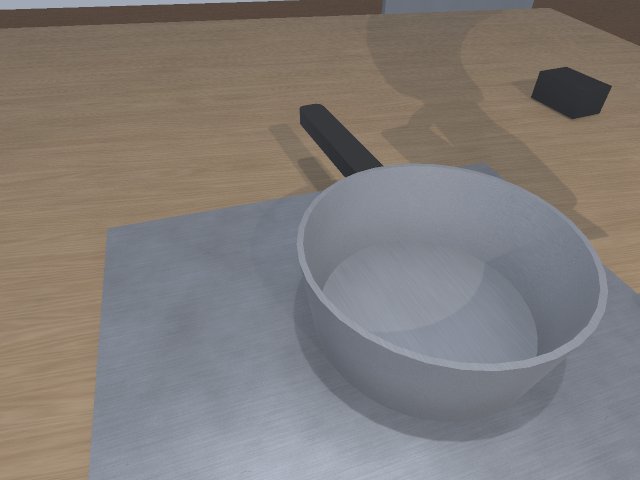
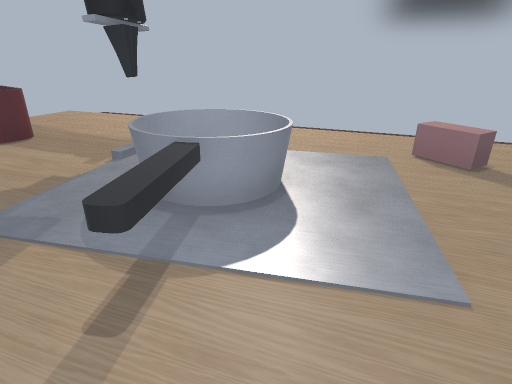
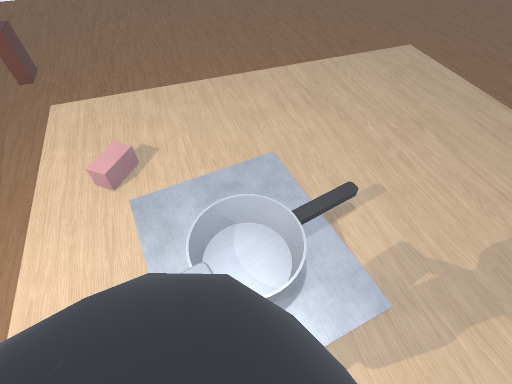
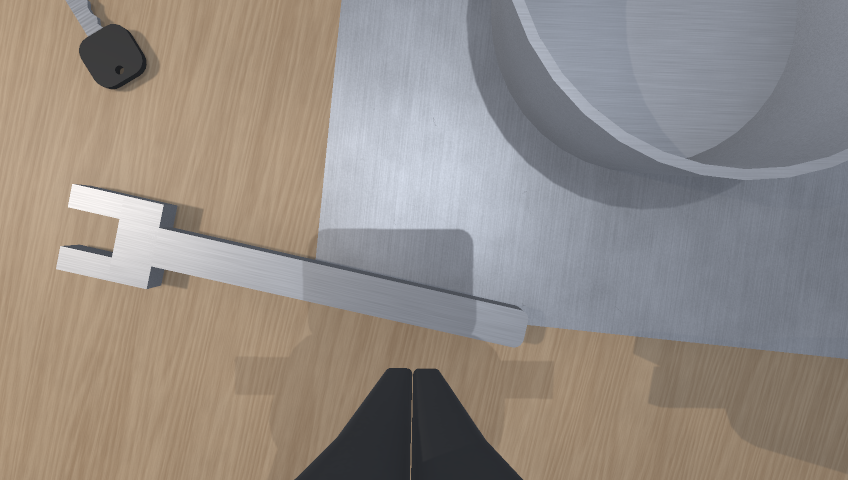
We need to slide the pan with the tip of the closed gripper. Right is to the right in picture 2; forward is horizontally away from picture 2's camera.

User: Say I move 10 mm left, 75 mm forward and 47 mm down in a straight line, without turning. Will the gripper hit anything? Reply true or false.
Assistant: false
